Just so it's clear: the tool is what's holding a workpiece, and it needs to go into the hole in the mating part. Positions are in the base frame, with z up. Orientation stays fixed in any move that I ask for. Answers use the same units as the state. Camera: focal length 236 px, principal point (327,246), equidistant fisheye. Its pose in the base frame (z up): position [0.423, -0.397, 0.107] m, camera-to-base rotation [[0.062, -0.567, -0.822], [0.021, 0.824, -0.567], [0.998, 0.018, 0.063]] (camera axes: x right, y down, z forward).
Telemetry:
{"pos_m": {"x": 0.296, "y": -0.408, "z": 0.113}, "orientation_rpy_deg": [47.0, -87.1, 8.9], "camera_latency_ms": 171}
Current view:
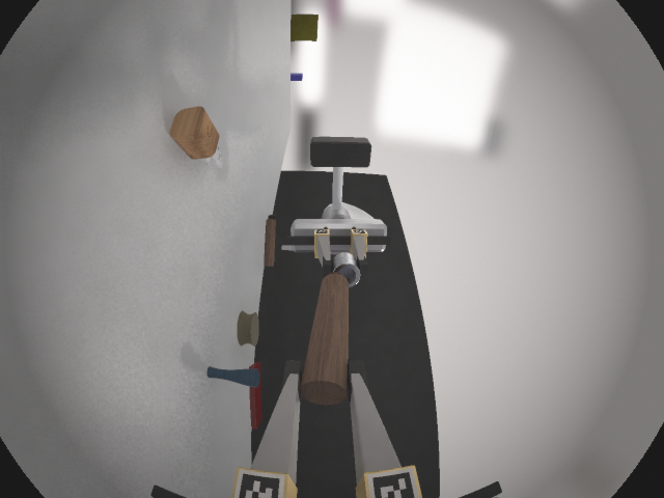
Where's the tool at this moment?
{"x": 0.296, "y": -0.408, "z": 0.113}
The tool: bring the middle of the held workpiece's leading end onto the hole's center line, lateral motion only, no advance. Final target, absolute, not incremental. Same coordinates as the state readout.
{"x": 0.298, "y": -0.409, "z": 0.122}
